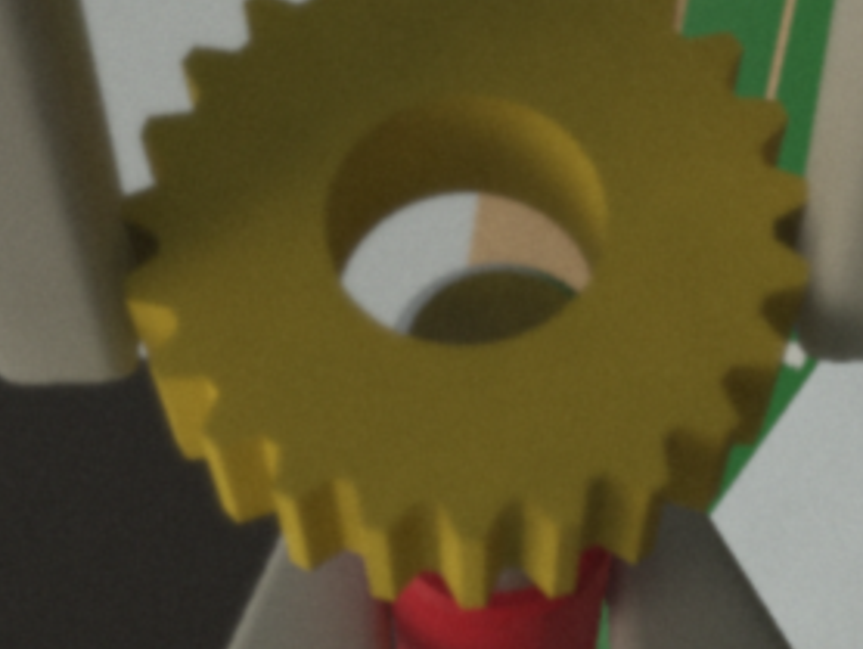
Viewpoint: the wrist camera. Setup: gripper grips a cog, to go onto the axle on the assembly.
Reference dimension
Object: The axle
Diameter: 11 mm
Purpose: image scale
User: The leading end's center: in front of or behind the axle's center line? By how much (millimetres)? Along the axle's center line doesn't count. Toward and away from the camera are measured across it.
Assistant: Behind, 0.1 mm
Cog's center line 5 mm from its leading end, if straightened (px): [465, 251]
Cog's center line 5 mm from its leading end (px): [465, 253]
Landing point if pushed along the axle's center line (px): [467, 352]
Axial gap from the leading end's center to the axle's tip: 4.3 mm
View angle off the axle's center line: 27°
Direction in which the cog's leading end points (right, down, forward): [0.02, 0.29, 0.96]
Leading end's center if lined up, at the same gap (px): [498, 310]
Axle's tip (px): [498, 354]
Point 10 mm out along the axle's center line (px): [499, 245]
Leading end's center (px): [466, 308]
